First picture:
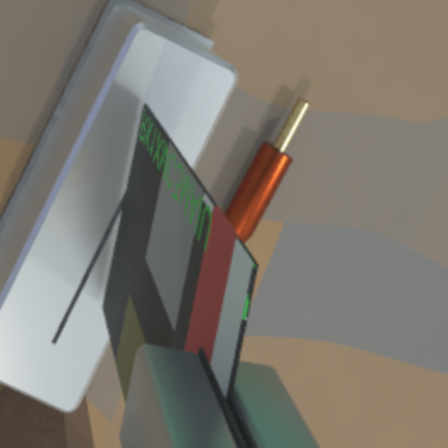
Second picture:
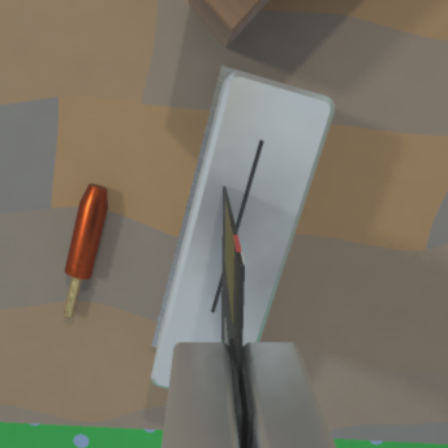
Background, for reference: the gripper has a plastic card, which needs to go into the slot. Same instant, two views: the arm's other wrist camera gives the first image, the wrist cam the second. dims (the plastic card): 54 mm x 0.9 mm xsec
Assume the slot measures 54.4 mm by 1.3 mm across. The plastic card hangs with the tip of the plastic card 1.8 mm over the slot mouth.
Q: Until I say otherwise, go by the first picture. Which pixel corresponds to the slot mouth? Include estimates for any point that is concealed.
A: (99, 249)

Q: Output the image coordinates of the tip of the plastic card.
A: (124, 205)

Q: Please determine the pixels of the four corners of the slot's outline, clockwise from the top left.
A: (141, 158), (145, 160), (57, 341), (52, 339)

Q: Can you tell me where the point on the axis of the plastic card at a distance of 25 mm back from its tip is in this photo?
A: (142, 250)

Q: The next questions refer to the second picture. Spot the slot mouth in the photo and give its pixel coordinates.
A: (235, 231)

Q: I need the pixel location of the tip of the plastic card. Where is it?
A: (223, 274)

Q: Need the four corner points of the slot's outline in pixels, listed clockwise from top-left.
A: (258, 143), (263, 144), (215, 310), (211, 309)

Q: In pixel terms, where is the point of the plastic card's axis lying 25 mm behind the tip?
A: (226, 301)

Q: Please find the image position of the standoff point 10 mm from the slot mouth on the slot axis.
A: (237, 238)

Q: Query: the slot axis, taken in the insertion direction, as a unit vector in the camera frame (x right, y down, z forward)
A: [0.00, -0.38, 0.92]

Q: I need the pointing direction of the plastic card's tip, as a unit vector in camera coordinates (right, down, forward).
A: [0.00, -0.38, 0.92]

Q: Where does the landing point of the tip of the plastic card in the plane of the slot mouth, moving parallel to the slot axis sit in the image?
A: (223, 273)

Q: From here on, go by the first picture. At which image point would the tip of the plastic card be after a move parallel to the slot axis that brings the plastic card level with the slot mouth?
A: (123, 202)

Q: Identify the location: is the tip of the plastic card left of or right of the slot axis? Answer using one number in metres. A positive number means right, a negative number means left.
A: +0.010

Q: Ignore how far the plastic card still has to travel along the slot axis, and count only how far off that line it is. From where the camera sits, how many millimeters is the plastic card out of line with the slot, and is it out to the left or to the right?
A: 10 mm, to the right

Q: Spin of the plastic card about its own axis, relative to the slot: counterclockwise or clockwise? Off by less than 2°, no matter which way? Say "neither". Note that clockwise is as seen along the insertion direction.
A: counterclockwise

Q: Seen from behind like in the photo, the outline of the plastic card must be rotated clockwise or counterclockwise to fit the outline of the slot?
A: clockwise

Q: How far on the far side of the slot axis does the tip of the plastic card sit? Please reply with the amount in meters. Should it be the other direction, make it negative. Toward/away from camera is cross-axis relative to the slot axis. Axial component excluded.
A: -0.010

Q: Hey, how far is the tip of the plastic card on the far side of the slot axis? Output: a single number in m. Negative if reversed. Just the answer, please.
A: -0.010

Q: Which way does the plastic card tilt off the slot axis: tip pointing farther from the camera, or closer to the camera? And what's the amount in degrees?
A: 0.0°

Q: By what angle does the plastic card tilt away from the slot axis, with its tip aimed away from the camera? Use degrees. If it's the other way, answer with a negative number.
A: 0.0
